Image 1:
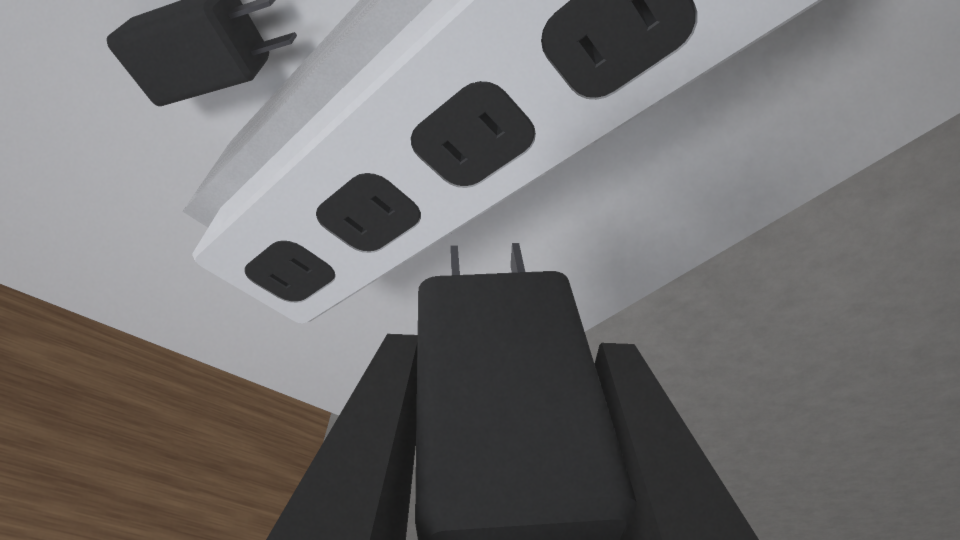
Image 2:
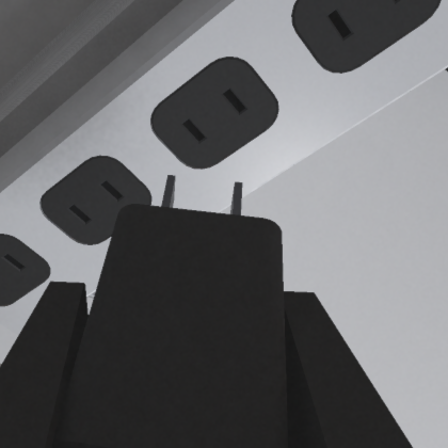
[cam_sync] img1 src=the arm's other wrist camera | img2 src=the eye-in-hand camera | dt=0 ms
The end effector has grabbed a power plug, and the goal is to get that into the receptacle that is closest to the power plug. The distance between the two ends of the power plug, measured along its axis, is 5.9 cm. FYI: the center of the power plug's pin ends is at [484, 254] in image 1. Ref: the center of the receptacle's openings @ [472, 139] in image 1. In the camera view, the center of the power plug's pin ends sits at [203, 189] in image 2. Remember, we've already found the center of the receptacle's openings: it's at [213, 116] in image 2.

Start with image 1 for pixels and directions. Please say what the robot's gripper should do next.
Tilt the power plug's back end 7 degrees left and 6 degrees away from the camera, pivoting on its tip. Twist it 42 degrees counterclockwise, as seen from its back end. Move the power plug 5.5 mm left and 3.2 mm toward the camera. Then guide it straight in.
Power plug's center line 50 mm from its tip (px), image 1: [515, 485]
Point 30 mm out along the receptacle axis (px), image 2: [225, 183]
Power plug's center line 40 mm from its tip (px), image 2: [180, 370]
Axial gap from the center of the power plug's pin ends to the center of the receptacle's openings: 37.6 mm
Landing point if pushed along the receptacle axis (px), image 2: [194, 103]
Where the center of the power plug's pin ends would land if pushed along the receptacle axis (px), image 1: [492, 151]

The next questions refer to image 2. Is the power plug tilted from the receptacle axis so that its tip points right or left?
Right
